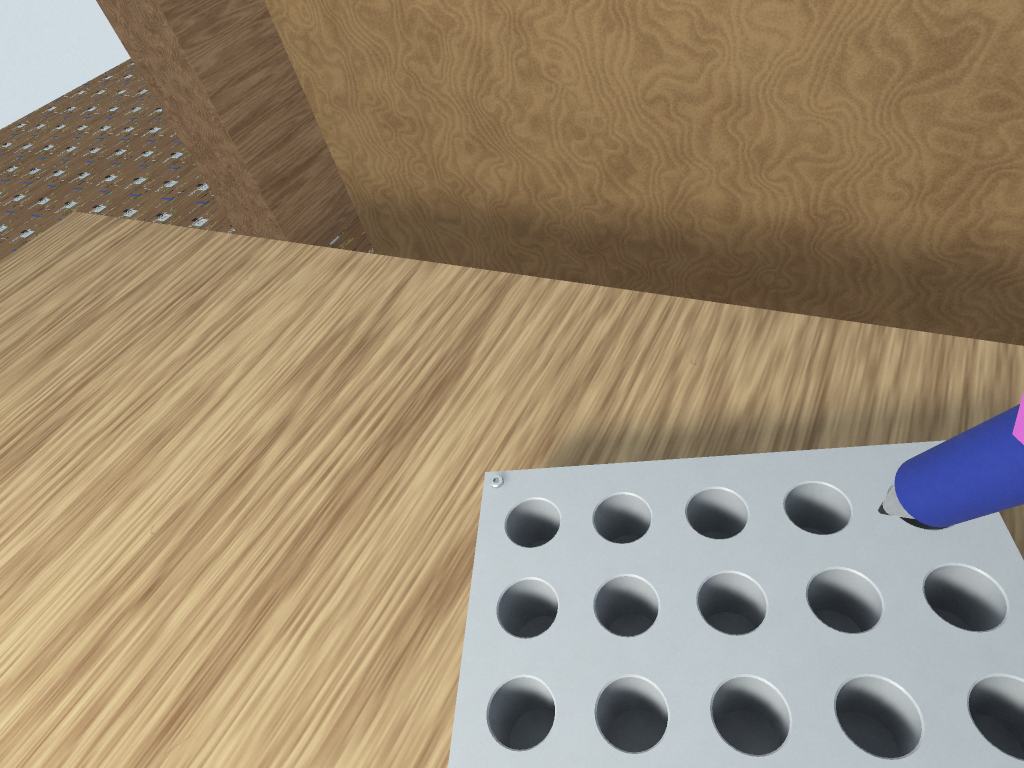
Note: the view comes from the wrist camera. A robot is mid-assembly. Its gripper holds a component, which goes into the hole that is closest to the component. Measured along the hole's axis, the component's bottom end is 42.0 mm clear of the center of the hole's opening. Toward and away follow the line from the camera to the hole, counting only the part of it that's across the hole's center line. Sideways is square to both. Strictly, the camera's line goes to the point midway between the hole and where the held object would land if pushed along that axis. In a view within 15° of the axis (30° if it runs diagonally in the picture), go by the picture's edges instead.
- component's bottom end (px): [881, 510]
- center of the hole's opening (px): [844, 599]
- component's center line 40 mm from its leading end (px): [982, 470]
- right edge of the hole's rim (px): [881, 614]
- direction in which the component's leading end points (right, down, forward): [0.01, 0.38, 0.92]
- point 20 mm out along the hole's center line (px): [854, 566]
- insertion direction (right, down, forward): [0.21, 0.68, 0.70]
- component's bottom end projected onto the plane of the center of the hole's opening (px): [856, 586]
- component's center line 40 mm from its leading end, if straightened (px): [915, 409]
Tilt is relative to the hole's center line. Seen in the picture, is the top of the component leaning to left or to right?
right
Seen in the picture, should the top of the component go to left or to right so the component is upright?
left
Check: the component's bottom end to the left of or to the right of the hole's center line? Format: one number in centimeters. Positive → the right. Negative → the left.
0.18
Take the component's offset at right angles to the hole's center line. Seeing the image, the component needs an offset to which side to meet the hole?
The left
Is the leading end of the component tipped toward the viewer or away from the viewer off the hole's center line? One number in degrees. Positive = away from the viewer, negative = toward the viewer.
13
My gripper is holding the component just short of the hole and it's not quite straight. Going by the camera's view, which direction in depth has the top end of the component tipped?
Toward the camera
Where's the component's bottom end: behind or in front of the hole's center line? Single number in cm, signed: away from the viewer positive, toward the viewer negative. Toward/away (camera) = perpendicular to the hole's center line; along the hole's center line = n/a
0.55
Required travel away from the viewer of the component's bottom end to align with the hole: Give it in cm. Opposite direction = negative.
-0.55
